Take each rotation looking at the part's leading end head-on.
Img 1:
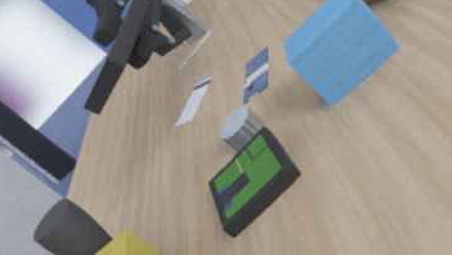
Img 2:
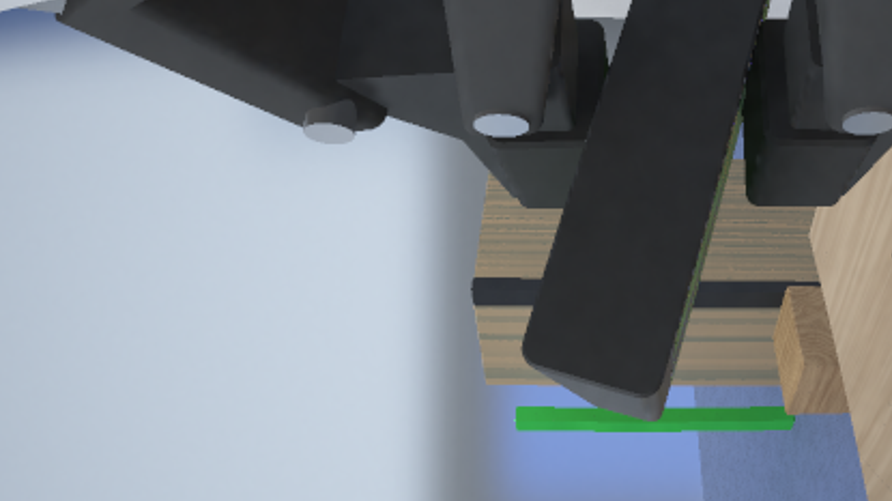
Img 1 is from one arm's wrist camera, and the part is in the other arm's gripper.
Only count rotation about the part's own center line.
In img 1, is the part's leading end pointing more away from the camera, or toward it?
toward

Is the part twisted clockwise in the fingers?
no
